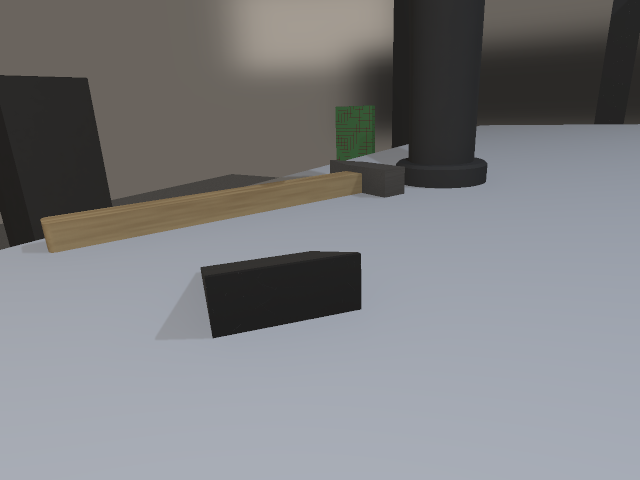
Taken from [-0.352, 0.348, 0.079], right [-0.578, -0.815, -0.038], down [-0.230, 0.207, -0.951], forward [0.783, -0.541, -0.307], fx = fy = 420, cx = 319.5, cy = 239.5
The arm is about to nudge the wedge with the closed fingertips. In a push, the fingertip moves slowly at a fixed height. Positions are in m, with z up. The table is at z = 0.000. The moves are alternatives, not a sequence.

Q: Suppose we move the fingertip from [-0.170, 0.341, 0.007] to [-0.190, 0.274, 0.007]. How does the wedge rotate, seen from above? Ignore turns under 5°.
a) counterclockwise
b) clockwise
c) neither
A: b

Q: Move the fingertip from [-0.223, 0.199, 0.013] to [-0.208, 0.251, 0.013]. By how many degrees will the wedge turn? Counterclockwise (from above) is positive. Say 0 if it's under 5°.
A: 0

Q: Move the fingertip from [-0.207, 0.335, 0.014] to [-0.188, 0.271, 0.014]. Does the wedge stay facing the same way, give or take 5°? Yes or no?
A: No

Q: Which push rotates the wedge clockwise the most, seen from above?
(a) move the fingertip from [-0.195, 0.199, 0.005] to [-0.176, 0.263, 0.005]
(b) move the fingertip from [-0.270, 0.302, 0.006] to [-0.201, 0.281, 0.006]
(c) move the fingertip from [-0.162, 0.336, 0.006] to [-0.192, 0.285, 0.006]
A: (b)

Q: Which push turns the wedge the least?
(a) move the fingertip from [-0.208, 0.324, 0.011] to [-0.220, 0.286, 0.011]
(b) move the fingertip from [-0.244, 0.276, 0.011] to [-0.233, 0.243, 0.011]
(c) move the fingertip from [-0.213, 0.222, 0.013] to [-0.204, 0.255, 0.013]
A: (c)

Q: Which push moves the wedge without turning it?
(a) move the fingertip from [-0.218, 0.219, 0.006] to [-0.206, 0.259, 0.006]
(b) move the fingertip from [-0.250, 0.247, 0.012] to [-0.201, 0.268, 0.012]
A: (a)
